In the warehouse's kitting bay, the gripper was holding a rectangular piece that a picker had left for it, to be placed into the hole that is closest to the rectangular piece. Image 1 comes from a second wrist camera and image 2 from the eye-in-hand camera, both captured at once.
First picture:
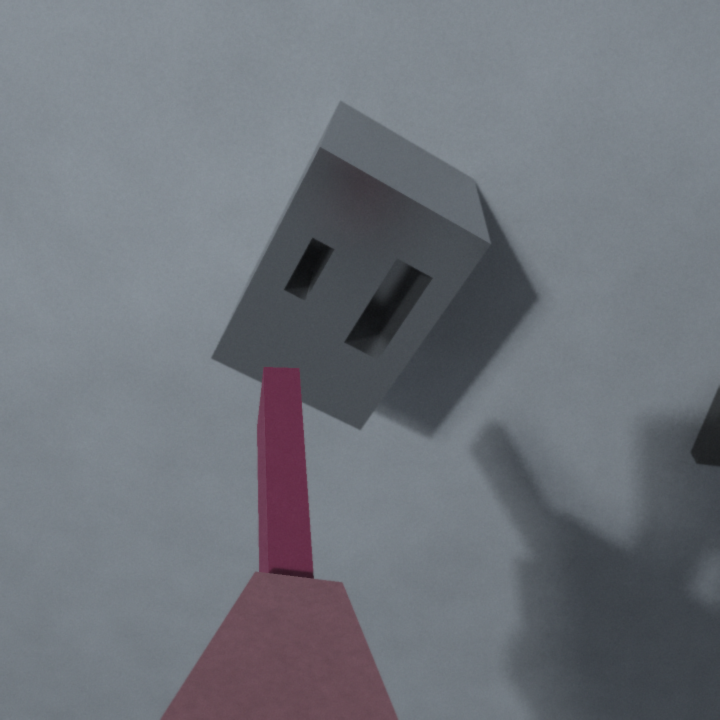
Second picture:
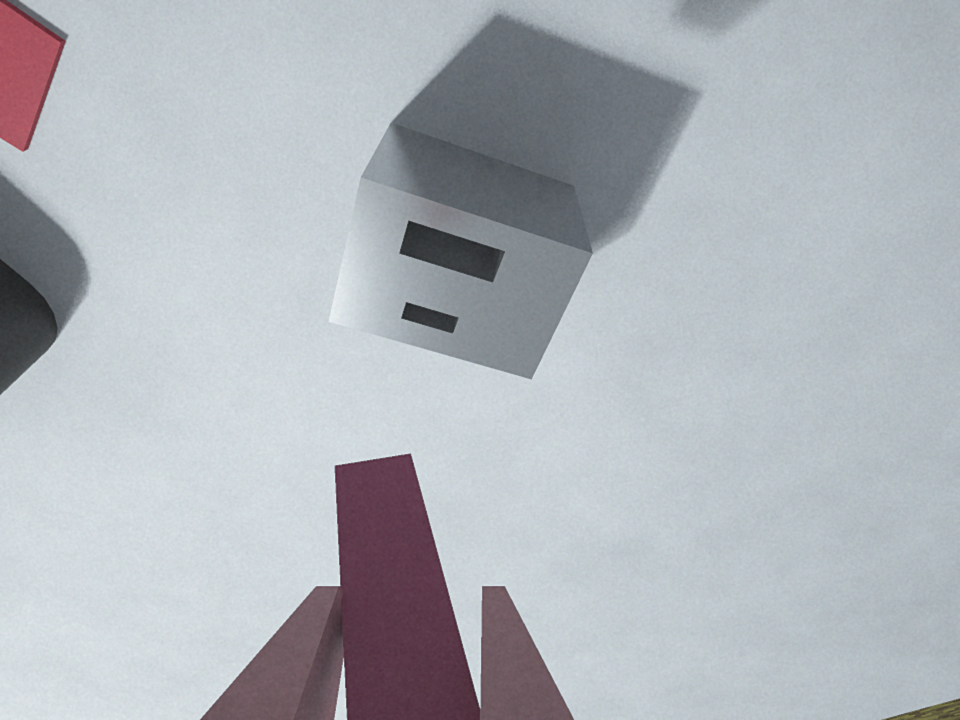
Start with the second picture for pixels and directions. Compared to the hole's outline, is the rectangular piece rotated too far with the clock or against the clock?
against

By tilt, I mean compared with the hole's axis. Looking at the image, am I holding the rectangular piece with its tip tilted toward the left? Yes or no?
Yes

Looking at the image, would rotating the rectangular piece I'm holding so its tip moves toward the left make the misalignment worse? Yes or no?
Yes

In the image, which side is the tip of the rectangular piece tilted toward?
Left

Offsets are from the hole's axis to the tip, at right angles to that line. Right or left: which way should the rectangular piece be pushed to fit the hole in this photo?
It should be pushed to the right.

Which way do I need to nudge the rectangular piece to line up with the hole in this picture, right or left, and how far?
Right, 4 mm

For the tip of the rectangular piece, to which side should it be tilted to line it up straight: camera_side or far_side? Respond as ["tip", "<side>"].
["tip", "camera_side"]
